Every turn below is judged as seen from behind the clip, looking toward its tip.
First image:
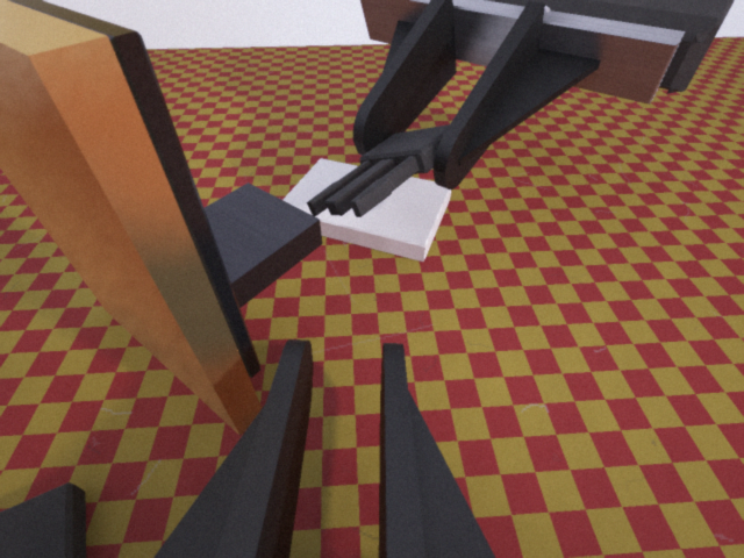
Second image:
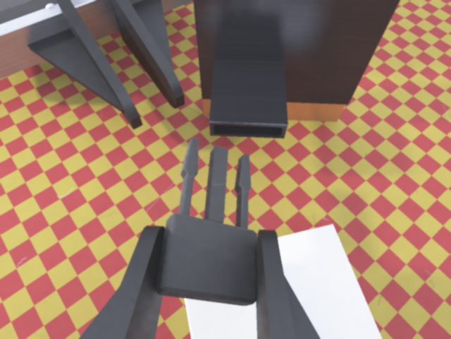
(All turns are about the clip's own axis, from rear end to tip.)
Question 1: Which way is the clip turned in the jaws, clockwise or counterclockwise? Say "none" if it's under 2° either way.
Clockwise
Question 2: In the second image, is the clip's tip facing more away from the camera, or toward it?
Away
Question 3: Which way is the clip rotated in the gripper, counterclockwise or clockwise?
Clockwise
